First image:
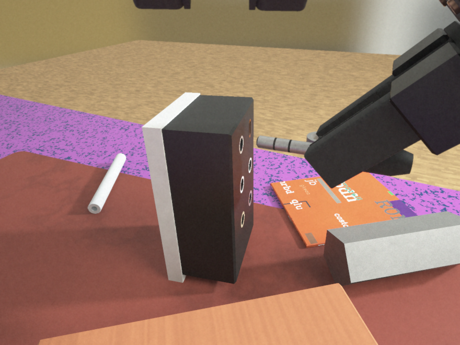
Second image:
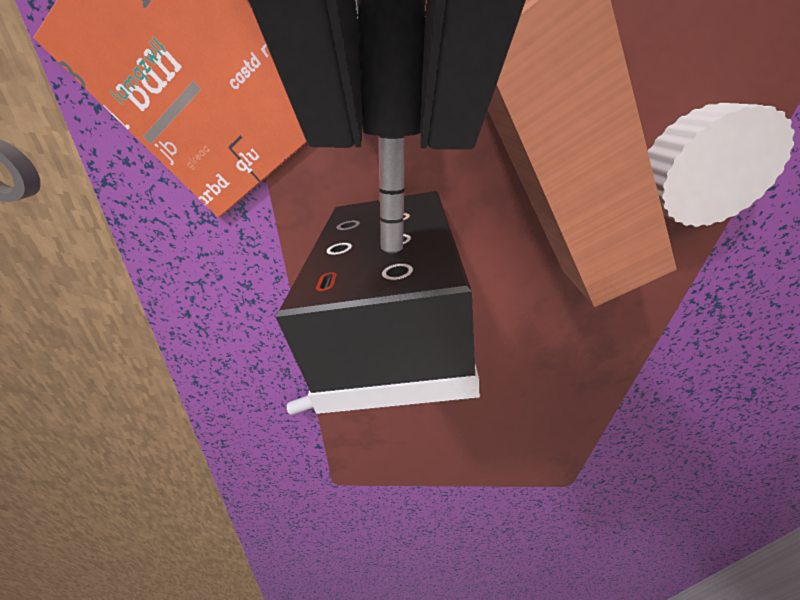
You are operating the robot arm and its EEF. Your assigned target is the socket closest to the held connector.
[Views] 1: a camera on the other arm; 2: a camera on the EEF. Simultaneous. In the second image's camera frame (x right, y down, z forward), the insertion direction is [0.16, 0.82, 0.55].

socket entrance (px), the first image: [241, 144]
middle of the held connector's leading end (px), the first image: [257, 141]
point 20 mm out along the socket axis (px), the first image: [280, 147]
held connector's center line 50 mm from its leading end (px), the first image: [362, 156]
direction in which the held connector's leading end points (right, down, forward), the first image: [-0.91, -0.17, 0.38]
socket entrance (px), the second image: [397, 271]
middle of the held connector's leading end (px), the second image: [391, 249]
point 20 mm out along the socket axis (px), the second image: [385, 207]
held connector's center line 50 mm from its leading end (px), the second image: [391, 19]
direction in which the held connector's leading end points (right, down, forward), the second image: [-0.01, 0.83, 0.56]
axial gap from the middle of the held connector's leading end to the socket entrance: 8.6 mm
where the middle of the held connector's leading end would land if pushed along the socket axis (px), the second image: [396, 275]
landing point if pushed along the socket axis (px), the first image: [241, 140]
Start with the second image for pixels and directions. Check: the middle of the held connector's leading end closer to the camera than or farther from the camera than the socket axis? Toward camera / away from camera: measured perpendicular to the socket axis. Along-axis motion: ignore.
closer
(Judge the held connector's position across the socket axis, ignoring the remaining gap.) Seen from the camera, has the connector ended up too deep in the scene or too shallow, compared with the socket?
Too shallow
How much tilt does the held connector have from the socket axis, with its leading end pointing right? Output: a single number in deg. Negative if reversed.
-9.7
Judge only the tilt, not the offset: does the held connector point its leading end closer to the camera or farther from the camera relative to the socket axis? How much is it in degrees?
farther, 1.4°
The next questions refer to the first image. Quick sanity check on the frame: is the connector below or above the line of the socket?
Above
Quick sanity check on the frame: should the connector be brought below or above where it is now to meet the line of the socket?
Below
